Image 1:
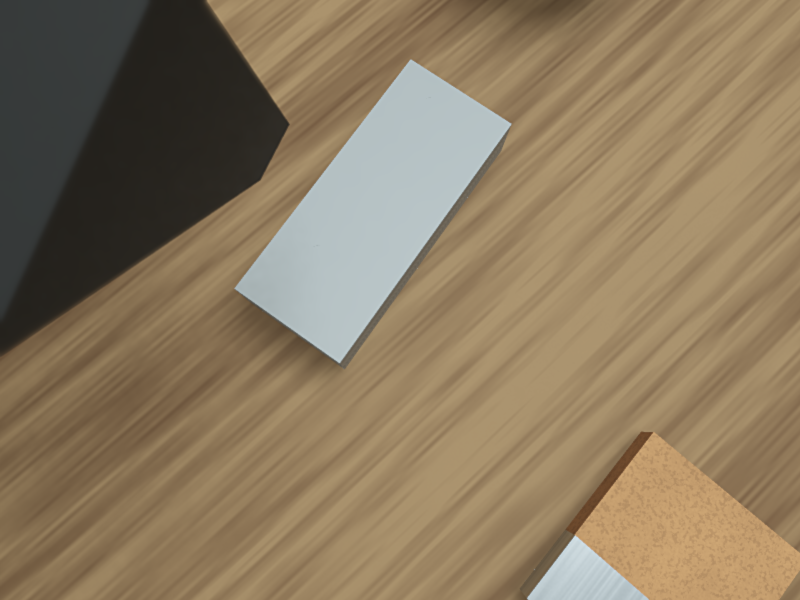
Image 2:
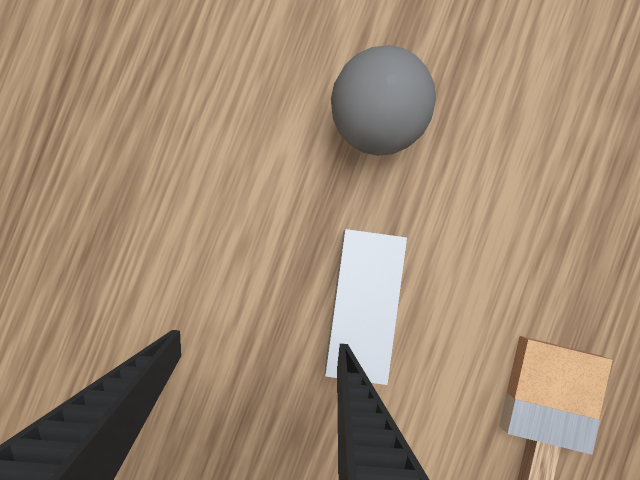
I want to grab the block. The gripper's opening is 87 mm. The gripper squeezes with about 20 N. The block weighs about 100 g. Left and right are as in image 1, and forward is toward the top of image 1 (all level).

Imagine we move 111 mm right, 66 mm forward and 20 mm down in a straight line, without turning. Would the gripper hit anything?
No
